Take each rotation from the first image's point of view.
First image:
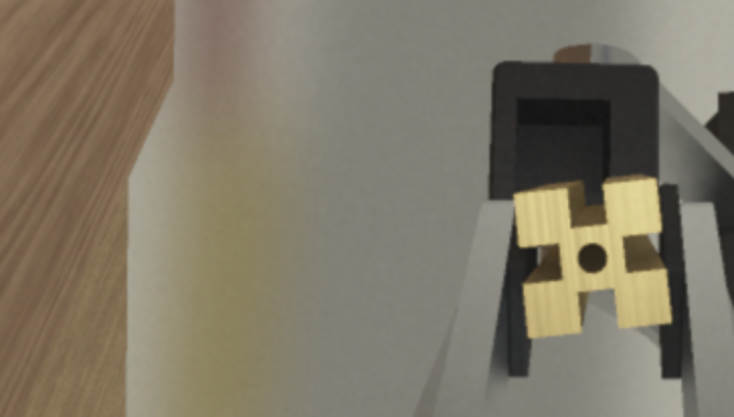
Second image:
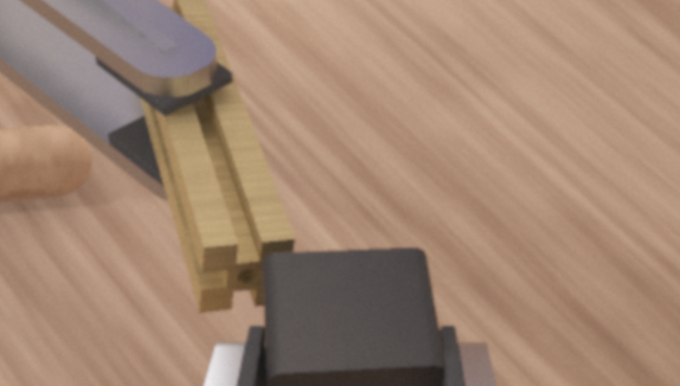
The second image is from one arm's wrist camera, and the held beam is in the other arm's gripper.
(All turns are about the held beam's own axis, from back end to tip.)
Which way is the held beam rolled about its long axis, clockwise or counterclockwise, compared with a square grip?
counterclockwise

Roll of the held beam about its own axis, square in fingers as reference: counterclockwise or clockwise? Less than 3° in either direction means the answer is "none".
counterclockwise
